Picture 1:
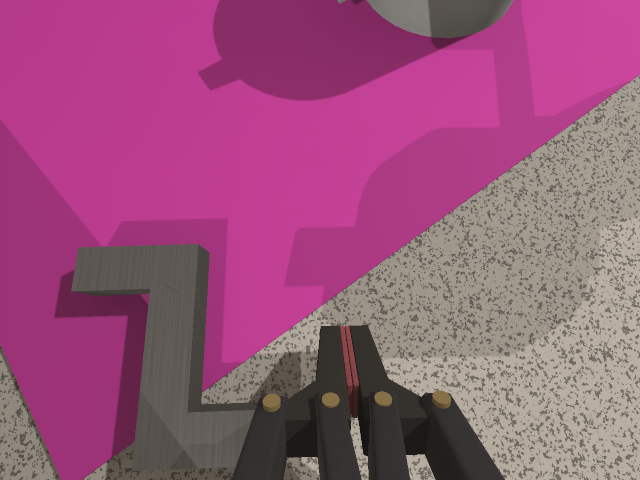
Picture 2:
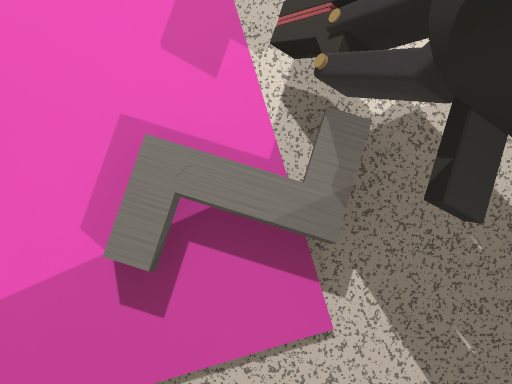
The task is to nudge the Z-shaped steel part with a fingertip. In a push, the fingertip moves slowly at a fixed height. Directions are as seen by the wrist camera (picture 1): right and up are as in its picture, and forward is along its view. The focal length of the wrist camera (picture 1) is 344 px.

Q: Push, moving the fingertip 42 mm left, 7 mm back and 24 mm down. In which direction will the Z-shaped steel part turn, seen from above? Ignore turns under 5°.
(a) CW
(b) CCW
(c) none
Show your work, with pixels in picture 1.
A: The push goes from [344, 340] to [223, 414].
In picture 1, it goes mostly left.
The center of mass is at [175, 347].
The push's line passes below the center of mass.
Pushing left, below the center of mass, turns it clockwise.
Answer: a
